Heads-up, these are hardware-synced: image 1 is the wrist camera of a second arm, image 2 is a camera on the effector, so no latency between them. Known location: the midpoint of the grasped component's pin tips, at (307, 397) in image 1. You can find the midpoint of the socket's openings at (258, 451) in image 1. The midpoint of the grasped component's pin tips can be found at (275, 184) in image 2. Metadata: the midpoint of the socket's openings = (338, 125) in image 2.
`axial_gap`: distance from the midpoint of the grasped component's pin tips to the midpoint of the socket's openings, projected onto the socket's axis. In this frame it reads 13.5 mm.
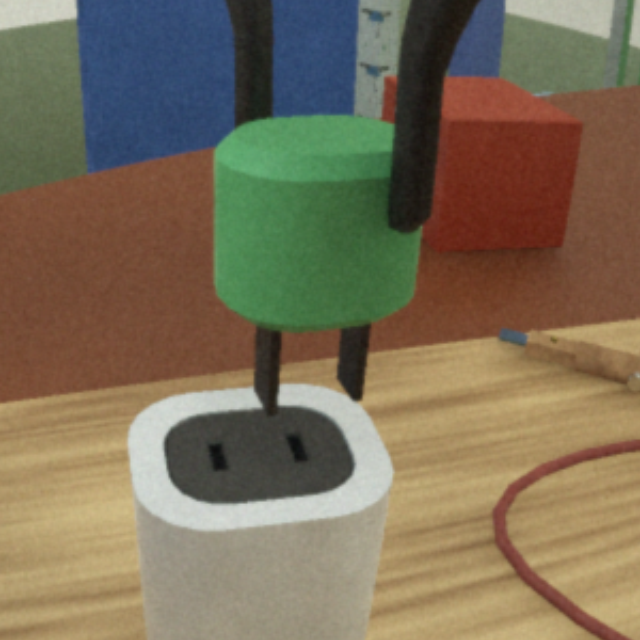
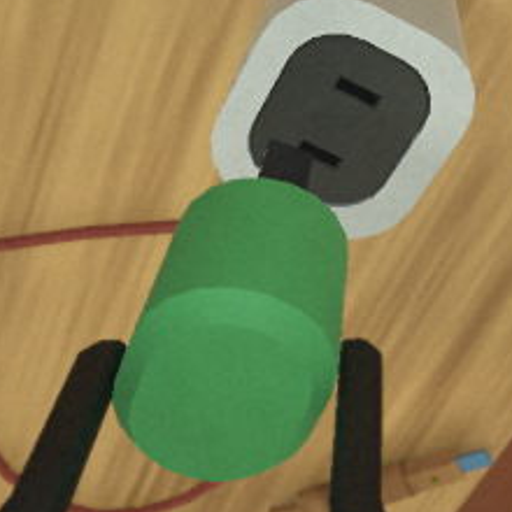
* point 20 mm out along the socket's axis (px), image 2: (329, 199)
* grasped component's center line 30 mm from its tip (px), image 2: (235, 342)
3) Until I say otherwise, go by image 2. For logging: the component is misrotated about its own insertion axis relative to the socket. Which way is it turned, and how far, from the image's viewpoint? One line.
counterclockwise 6 degrees
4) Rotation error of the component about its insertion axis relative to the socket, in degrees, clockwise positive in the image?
-6
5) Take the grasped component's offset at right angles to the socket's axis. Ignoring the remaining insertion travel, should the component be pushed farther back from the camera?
No.
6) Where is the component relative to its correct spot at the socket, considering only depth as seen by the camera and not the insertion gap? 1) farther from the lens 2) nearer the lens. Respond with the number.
1
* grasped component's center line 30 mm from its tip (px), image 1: (320, 199)
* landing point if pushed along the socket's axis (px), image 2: (286, 136)
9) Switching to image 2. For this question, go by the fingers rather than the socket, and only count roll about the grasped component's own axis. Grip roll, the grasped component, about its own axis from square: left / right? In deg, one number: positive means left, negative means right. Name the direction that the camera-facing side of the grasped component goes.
-23
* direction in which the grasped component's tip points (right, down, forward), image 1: [0.01, 0.82, 0.58]
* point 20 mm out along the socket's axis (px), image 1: (261, 340)
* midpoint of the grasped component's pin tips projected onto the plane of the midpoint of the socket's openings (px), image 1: (302, 471)
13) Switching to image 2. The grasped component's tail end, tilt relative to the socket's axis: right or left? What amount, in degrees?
left, 1°
